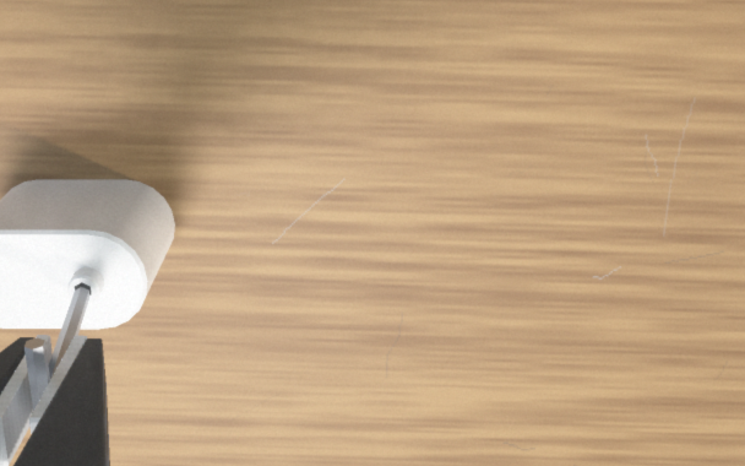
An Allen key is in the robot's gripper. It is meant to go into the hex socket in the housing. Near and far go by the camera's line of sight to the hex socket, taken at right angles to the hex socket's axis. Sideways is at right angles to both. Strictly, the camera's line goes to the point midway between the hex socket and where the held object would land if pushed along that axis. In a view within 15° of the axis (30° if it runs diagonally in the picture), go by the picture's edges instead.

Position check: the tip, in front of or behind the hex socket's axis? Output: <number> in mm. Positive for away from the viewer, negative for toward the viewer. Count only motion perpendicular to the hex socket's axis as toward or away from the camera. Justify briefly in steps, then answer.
Tip at x=82, y=293, hex socket at x=82, y=290
Gap along the axis ≈ 0.3 mm
Pushed straight in, it lands at x=82, y=292
Its miss has a component of 1.8 px away from the viewer
Scale that way ≈ 4.66 px/mm
Offset = 1.8 / 4.66 = 0.4 mm
=> 0.4
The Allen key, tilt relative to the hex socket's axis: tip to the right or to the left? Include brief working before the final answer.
Tip at x=82, y=293
20 mm back along its center line: x=62, y=354
If it were straight, that would be at x=49, y=346
The difference has a component of 14.9 px to the right
At about 5.92 px/mm, that's 14.9 / 5.92 = 2.5 mm
Its tail end leans asin(2.5 / 20) = 7° that way, so its tip points to the left
=> Left
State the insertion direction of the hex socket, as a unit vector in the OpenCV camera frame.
[0.03, -0.32, 0.95]
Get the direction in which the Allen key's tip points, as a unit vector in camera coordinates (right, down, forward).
[-0.07, -0.39, 0.92]
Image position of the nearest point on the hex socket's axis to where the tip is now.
x=82, y=291
